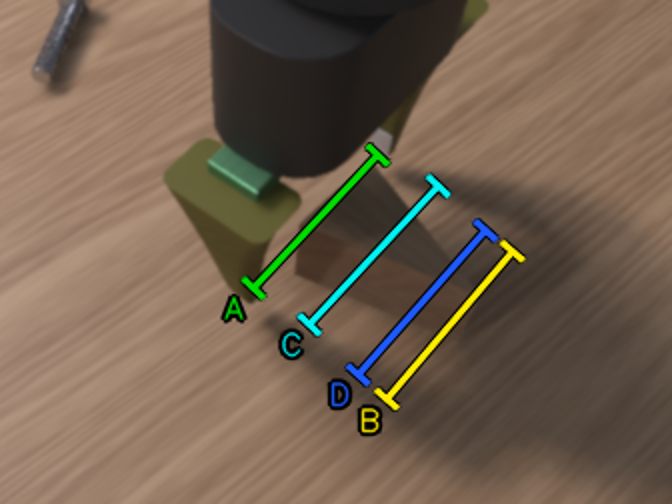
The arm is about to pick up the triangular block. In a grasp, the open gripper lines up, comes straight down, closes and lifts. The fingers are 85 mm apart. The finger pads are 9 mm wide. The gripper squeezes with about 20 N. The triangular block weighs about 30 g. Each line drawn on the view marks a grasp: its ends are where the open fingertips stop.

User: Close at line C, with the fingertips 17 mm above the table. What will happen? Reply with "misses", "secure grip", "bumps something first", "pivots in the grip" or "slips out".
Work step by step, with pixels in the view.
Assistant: Open fingertips: (309, 324) and (438, 185)
Way in: clear.
The fingers overlap it by 20 mm from their tips.
Width at the pads: 29 mm
Once gripped, the pads press on it about 15° from head-on.
Weight: about 30 g
Center of mass: (374, 250), 1 mm horizontally from the middle of where it's gripped
The pads can hold that.
Answer: secure grip
